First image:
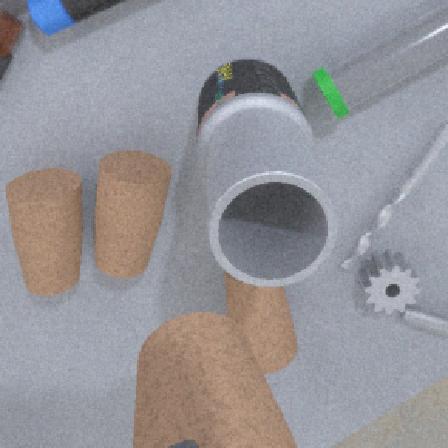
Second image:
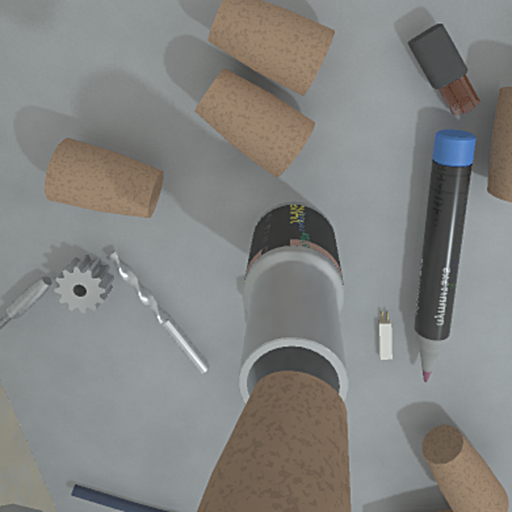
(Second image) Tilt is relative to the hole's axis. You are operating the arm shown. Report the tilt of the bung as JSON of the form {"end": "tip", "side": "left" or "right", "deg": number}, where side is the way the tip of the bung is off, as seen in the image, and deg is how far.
{"end": "tip", "side": "right", "deg": 10}
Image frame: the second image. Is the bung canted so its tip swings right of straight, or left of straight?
Right
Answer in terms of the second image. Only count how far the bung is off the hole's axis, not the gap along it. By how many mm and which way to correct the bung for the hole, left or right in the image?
1.4 mm left
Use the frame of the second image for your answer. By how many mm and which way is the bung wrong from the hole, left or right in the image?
1.4 mm right
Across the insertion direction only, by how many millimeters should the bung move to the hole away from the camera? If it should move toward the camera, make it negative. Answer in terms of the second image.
+21.7 mm
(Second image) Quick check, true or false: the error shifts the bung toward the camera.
True
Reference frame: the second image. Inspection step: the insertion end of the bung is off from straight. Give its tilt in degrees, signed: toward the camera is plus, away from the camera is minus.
7°
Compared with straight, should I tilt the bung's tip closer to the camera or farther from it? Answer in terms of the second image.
Farther from the camera.
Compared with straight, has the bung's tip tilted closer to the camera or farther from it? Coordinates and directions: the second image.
Closer to the camera.
